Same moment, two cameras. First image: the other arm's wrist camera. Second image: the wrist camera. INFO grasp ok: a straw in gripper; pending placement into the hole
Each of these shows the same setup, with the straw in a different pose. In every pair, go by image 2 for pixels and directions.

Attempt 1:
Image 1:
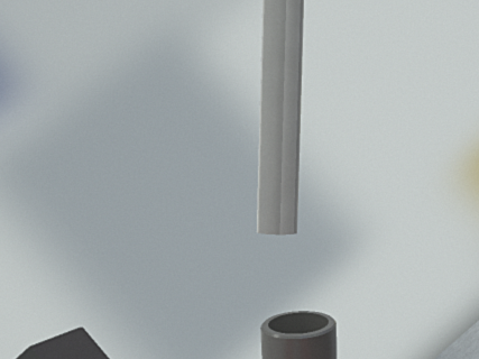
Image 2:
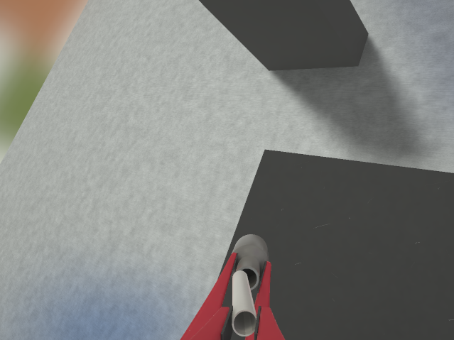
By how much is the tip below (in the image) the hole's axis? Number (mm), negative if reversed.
-4.9

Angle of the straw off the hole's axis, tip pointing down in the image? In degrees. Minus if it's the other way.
5
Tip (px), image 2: (240, 278)
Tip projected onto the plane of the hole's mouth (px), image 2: (241, 270)

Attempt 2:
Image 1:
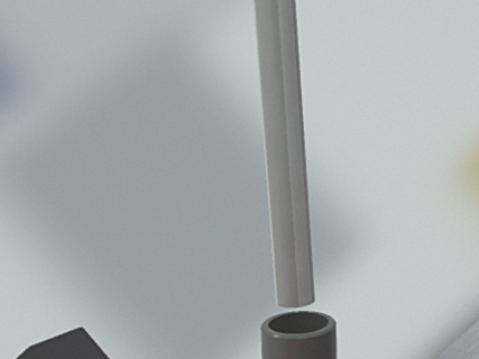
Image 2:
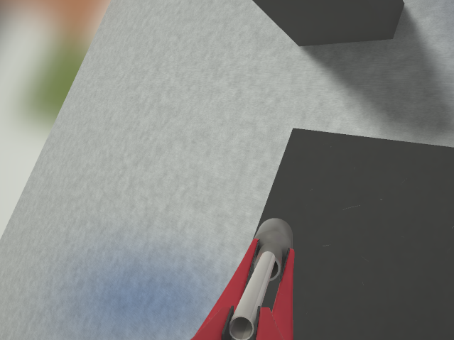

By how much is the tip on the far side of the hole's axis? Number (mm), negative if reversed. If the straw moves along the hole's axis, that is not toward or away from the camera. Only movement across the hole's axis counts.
-5.9

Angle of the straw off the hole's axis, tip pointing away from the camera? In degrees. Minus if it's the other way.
-1
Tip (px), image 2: (267, 258)
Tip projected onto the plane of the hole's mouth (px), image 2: (268, 257)

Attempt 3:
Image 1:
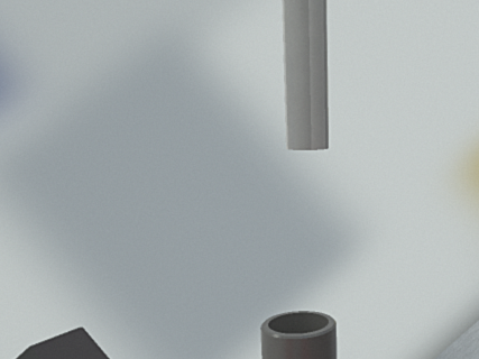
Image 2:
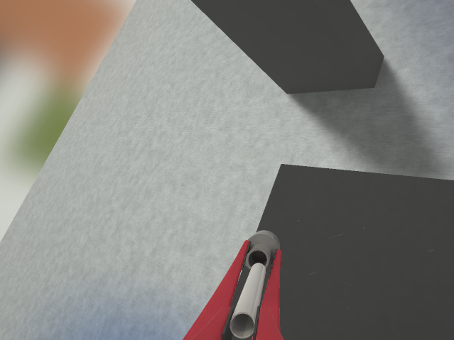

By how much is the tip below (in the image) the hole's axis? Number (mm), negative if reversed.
1.1

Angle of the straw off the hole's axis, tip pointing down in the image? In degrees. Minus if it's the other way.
-3
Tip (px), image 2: (258, 270)
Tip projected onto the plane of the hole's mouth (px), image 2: (261, 261)

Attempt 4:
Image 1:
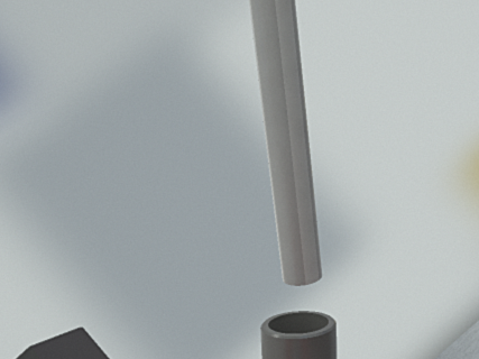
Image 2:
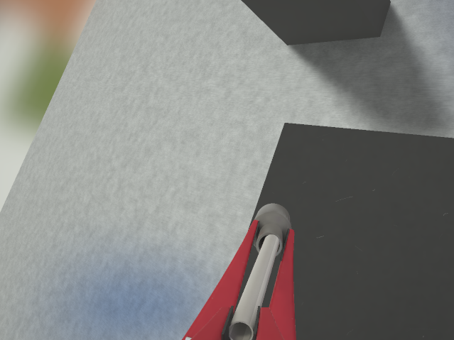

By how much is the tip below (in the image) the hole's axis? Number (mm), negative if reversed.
-3.9

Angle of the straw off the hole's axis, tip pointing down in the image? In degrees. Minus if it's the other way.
-8
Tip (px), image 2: (271, 241)
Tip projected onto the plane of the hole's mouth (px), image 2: (272, 238)

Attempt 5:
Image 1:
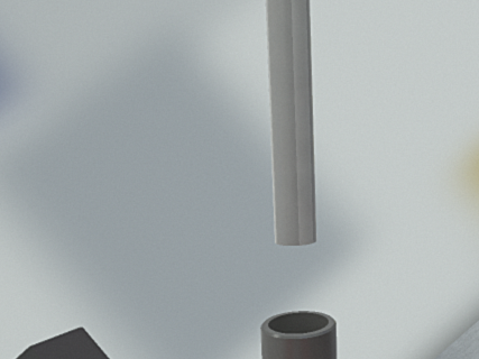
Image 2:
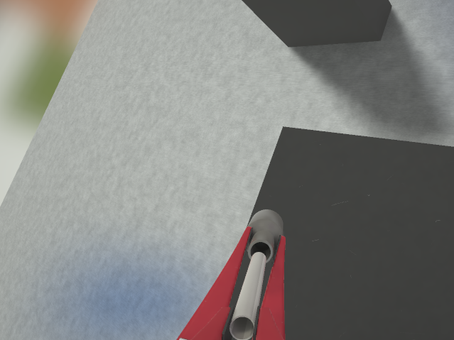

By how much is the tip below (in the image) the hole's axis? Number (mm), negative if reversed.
0.0

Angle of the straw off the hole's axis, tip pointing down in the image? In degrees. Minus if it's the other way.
0
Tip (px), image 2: (258, 259)
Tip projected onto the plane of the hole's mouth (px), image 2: (260, 252)
